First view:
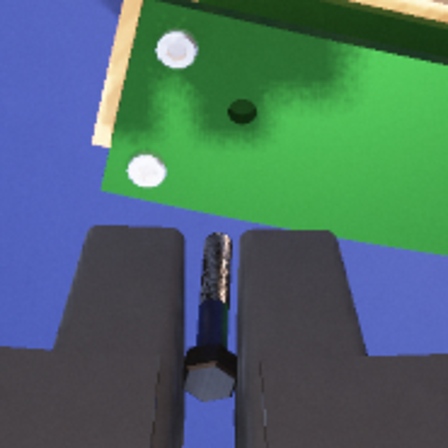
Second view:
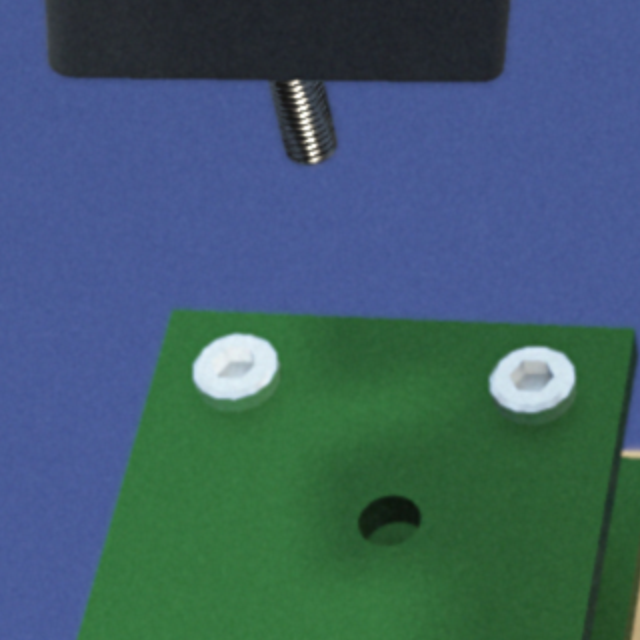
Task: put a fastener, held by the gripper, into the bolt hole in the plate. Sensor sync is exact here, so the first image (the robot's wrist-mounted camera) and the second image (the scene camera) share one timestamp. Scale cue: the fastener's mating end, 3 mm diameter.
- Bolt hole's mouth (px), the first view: (242,111)
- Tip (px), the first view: (218,242)
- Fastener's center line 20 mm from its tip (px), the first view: (209,374)
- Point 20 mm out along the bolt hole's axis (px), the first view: (245,197)
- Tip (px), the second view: (311,148)
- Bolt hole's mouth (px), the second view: (389,520)
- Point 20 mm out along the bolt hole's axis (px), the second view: (336,299)
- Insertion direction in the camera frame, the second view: [0.07, 0.65, 0.76]
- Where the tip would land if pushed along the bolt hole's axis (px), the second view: (390,481)
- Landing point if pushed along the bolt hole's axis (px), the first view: (219,110)
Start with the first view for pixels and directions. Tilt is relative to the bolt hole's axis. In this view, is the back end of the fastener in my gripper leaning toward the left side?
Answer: Yes
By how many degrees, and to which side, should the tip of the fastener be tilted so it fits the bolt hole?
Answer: 2° to the left
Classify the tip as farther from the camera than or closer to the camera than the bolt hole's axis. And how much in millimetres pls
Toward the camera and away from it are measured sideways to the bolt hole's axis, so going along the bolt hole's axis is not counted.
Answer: Closer, 0.3 mm
